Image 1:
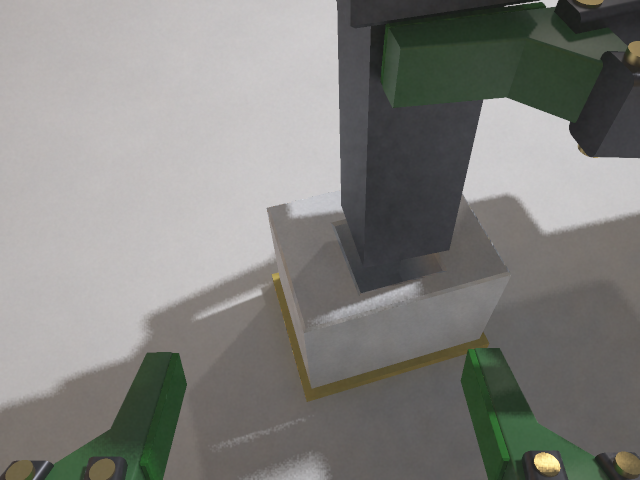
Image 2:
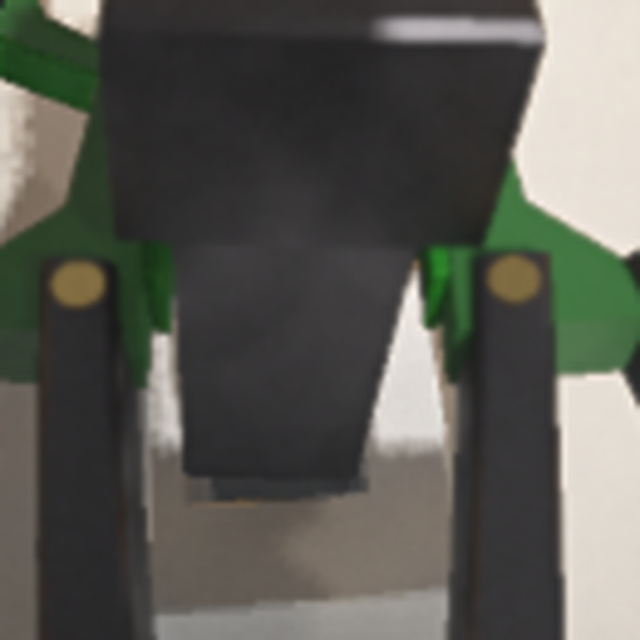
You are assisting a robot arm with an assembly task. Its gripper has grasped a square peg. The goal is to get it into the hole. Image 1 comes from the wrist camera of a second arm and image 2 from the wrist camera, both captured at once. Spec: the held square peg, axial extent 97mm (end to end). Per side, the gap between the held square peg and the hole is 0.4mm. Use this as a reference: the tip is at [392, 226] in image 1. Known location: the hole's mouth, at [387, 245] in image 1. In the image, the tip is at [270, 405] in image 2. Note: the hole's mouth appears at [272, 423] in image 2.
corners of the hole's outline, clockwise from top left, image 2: [189, 359], [346, 349], [362, 489], [192, 500]
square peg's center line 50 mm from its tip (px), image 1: [408, 62]
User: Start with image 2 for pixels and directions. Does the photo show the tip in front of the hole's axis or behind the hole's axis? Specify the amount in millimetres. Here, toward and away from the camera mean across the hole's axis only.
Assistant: in front, 1 mm
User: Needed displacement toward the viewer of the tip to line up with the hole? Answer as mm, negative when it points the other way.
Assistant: -1
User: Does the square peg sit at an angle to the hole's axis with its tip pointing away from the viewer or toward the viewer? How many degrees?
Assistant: away, 1 degree
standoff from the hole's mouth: 9 mm
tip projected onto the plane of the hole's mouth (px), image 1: [390, 245]
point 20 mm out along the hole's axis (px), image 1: [392, 201]
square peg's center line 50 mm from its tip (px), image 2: [289, 211]
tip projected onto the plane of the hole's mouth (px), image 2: [272, 429]
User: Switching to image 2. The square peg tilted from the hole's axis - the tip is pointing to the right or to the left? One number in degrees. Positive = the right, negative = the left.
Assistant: -5
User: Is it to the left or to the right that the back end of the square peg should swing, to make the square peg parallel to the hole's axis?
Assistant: left
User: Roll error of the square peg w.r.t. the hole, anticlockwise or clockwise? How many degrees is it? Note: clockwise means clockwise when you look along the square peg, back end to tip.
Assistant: clockwise, 3 degrees
